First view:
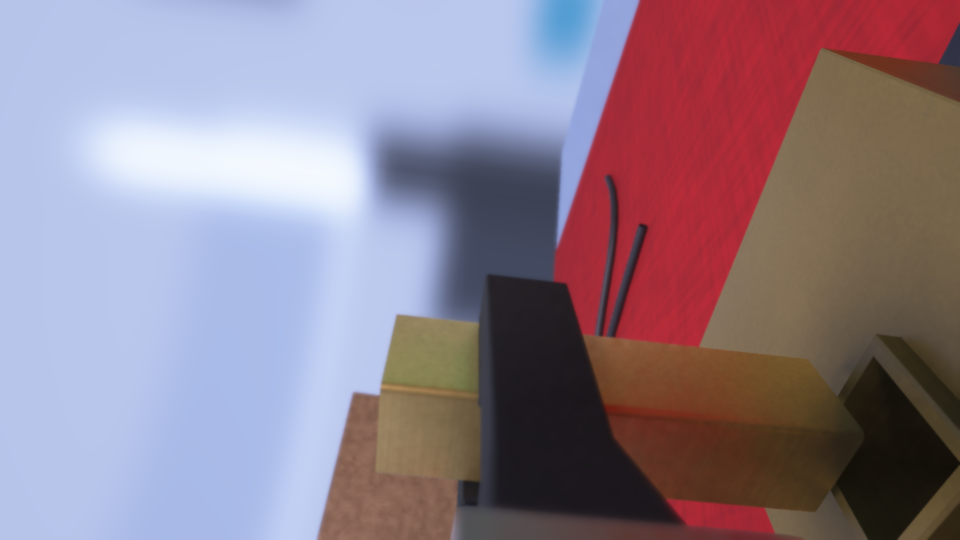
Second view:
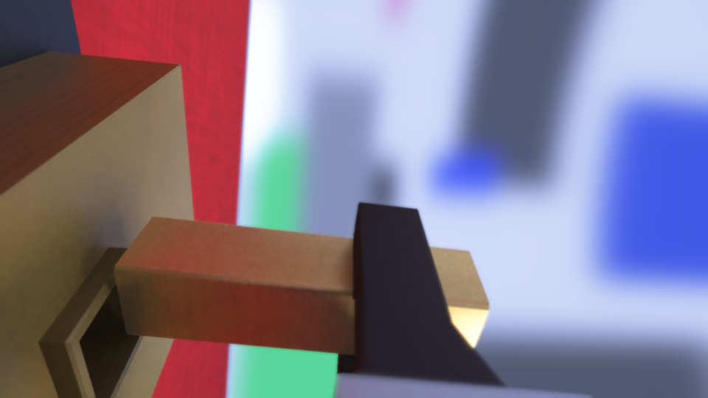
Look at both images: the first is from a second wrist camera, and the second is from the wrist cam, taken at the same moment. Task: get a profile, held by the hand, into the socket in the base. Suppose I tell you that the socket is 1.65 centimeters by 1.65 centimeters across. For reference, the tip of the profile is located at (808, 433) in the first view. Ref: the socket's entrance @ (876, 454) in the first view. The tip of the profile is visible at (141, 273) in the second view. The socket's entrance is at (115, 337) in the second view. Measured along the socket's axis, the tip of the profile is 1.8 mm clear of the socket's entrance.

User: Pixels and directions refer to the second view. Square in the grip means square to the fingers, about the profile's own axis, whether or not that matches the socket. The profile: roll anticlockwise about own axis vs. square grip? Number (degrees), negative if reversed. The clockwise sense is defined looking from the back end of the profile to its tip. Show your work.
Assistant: Across its tip, its midline runs from (135, 238) to (146, 304)
Square in the fingers, that would run from (135, 238) to (146, 304)
So it's rolled about 0°
=> 0
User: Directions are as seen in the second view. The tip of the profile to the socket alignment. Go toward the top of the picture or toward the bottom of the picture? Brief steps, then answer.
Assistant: Tip at (141, 273), socket at (115, 337)
Gap along the axis ≈ 1.8 mm
Pushed straight in, it lands at (130, 272)
Its miss has a component of 65.2 px toward the top of the picture
Scale that way ≈ 6.26 px/mm
Offset = 65.2 / 6.26 = 10.4 mm
=> Down
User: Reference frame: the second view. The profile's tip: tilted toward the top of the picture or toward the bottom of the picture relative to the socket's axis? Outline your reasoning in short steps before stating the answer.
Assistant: Tip at (141, 273)
50 mm back along its center line: (425, 301)
If it were straight, that would be at (423, 285)
The difference has a component of 16.4 px toward the bottom of the picture
At about 5.57 px/mm, that's 16.4 / 5.57 = 2.9 mm
Its back end leans asin(2.9 / 50) = 3° that way, so its tip points toward the top of the picture
=> Up
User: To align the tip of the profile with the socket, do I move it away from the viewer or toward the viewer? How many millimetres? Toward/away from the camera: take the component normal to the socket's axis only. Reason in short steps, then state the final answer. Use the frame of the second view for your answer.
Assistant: The second view: tip at (141, 273), socket at (115, 337)
The first view: tip at (808, 433), socket at (876, 454)
Let g be the gap along the axis, d the offset away from the second view's camera, and s the offset downward in the second view
s ≈ -10.4 mm
In the second view it looks 2.1 mm out along the axis: 0.93 g + 0.36 d + 0.02 s = 2.1
In the first view it looks -1.6 mm across the axis (down is positive): -1.0 d - 0.03 s = -1.6
Solving: g = 1.7 mm, d = 1.9 mm
=> 1.9 mm toward
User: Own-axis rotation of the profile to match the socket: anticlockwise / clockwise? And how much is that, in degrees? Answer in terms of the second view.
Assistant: 1 degree clockwise
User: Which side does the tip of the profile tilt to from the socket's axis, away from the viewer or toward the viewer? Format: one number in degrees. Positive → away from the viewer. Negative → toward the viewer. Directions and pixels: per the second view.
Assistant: +2
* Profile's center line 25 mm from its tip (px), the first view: (630, 415)
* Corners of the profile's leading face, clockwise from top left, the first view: (805, 355), (867, 435), (813, 516), (764, 431)
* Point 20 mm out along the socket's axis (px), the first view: (708, 431)
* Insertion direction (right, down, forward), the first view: [0.99, 0.14, 0.00]
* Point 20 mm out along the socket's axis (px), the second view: (241, 340)
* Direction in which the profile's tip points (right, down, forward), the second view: [-0.99, -0.11, -0.07]
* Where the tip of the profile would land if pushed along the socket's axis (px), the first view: (821, 434)
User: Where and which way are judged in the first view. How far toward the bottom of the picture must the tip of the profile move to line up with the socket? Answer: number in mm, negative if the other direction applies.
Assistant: +1.5
